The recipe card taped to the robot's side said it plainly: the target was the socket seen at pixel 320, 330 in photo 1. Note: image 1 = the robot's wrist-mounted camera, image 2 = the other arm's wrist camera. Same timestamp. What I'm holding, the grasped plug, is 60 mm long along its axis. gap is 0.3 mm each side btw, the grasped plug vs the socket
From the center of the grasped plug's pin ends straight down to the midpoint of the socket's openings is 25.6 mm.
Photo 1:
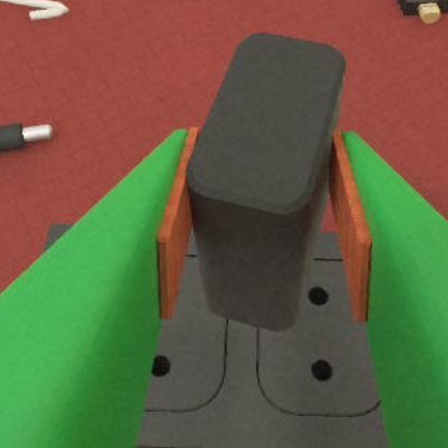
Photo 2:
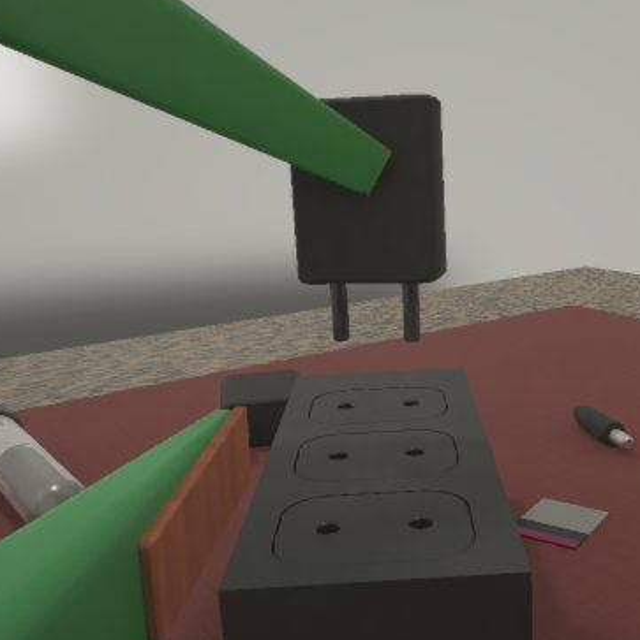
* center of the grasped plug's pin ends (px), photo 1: (268, 279)
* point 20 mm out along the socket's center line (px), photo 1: (328, 296)
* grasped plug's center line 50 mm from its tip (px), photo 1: (270, 147)
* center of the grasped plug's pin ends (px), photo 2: (376, 340)
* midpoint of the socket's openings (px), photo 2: (376, 453)
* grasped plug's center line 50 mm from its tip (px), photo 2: (366, 143)
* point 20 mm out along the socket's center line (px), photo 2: (372, 376)
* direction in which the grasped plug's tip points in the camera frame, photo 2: [0.04, 0.98, 0.20]
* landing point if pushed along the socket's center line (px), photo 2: (381, 433)
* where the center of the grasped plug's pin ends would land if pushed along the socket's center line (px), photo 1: (264, 325)
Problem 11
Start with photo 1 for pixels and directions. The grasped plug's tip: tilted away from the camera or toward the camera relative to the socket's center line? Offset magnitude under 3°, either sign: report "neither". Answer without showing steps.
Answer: neither
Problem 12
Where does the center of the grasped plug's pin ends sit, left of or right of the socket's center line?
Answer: left
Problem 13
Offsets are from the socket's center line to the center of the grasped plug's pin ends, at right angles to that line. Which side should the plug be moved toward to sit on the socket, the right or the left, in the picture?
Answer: right
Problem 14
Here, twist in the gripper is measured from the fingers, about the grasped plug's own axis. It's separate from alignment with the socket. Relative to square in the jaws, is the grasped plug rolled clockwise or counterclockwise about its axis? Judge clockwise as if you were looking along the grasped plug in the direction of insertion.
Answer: clockwise
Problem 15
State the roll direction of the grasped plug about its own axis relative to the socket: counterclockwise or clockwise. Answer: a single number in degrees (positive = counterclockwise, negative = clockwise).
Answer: -15
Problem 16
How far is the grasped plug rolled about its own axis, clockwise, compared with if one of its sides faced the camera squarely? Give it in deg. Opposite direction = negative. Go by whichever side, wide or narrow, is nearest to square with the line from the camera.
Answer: 14
